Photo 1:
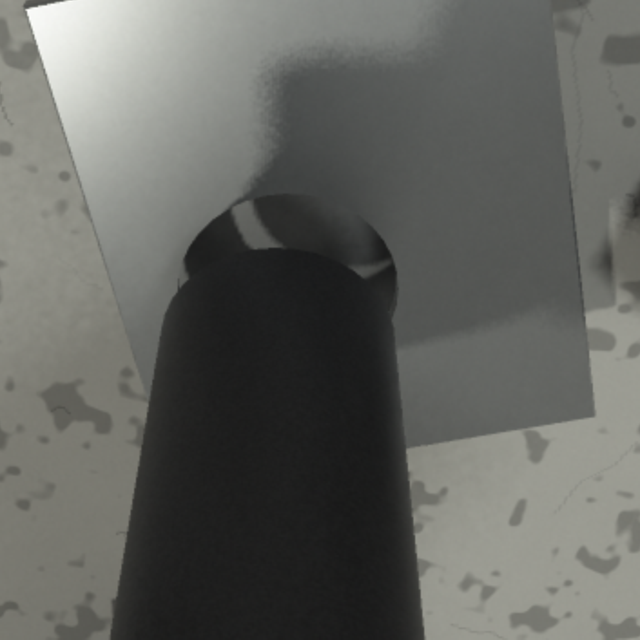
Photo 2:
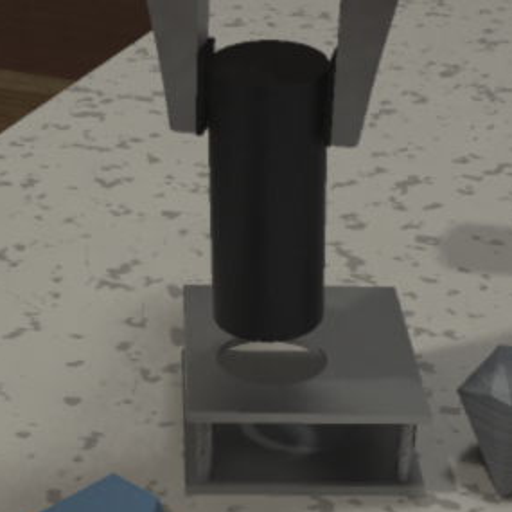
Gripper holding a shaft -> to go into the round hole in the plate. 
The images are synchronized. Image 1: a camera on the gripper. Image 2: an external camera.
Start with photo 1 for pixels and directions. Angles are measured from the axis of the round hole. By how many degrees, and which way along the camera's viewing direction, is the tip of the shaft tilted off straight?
5° toward the camera

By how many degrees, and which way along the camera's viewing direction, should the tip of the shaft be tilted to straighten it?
5° away from the camera

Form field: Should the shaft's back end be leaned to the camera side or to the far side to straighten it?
The back end should be leaned 5° to the camera side.

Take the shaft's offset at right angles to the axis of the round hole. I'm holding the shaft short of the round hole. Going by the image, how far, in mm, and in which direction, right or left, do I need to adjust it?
1.6 mm, right

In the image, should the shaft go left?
No

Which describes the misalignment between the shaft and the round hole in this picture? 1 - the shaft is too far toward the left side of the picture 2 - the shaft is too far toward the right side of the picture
1

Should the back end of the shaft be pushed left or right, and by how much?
Right, 2°

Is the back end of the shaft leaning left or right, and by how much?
Left, 2°
